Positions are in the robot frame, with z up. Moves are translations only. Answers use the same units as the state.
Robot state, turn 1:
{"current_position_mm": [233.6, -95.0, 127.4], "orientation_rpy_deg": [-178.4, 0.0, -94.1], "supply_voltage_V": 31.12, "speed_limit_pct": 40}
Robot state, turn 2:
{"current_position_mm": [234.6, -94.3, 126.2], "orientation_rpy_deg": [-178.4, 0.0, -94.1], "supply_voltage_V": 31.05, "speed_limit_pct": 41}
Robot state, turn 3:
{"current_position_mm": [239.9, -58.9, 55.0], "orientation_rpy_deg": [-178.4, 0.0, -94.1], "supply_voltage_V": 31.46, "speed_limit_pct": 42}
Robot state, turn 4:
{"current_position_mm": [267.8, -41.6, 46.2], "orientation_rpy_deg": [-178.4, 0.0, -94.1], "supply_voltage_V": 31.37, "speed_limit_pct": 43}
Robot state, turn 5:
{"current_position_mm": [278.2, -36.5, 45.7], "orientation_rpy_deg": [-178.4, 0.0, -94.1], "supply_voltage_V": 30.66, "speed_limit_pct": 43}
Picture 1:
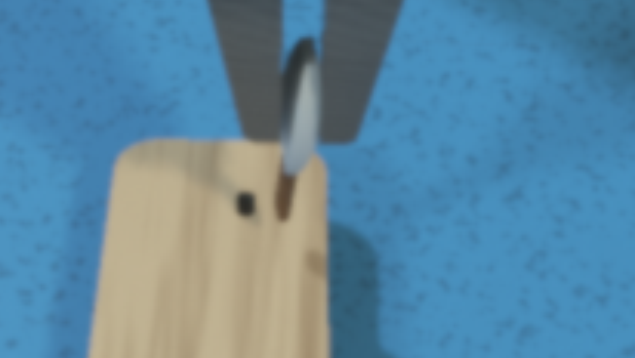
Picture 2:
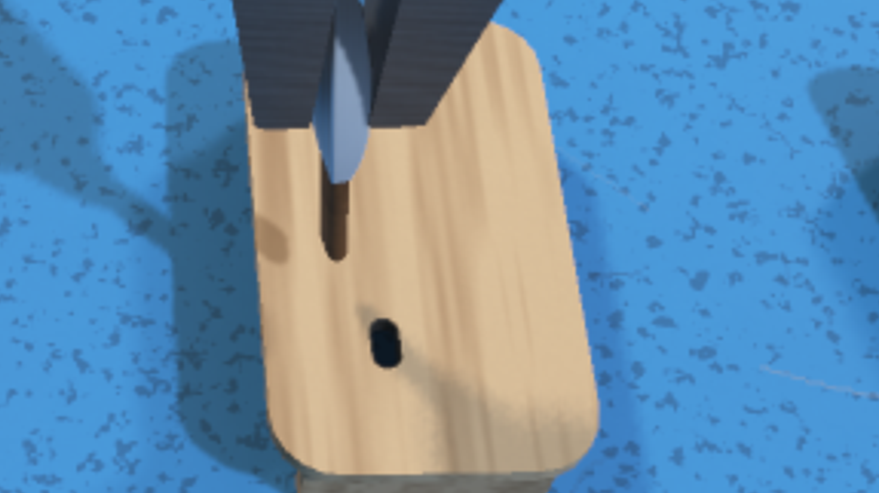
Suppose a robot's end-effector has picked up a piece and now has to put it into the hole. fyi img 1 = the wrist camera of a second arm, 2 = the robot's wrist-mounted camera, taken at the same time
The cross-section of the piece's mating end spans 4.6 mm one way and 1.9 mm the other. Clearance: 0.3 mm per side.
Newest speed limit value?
43%

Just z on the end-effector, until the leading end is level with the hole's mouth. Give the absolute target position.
[278.2, -36.5, 39.7]

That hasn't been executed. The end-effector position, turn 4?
[267.8, -41.6, 46.2]
